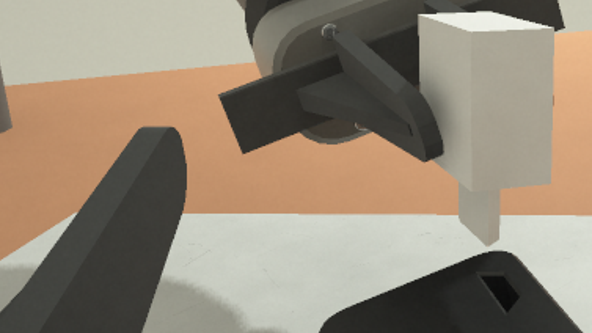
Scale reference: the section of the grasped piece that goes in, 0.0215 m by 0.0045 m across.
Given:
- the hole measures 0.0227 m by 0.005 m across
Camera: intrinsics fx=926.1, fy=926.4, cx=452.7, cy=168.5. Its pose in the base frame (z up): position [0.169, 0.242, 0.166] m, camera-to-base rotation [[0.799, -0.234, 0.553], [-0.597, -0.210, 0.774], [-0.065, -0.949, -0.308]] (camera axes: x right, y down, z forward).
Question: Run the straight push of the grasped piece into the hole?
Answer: Not yet. Tilt the grasped piece's back end 17° to the left and 5° nearer to the camera, pivoting on its tip. Roll it 4° clockwise, as seen from its back end. Shift the grasped piece 1 mm to the right and 3 mm nearer to the camera. Then slide it straight in.
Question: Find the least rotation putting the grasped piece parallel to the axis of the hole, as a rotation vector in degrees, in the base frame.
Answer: [-5, -17, 0]
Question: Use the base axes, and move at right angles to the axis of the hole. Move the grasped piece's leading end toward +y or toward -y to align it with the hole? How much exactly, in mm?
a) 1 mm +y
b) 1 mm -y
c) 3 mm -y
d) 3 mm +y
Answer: c
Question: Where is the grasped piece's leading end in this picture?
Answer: [481, 232]
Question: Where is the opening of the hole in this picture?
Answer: [501, 287]
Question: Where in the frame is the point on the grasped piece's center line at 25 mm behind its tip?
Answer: [481, 133]
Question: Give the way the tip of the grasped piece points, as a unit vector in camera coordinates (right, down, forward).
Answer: [0.01, 0.97, 0.26]
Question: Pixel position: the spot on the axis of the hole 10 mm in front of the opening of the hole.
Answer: [490, 252]
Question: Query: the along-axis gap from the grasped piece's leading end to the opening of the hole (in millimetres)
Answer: 14
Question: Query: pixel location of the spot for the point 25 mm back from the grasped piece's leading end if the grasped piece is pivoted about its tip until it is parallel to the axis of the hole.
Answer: [451, 140]
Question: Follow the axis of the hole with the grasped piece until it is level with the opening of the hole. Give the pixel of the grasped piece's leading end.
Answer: [497, 282]
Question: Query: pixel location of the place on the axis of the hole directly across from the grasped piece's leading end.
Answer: [485, 237]
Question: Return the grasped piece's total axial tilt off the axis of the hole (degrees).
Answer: 18
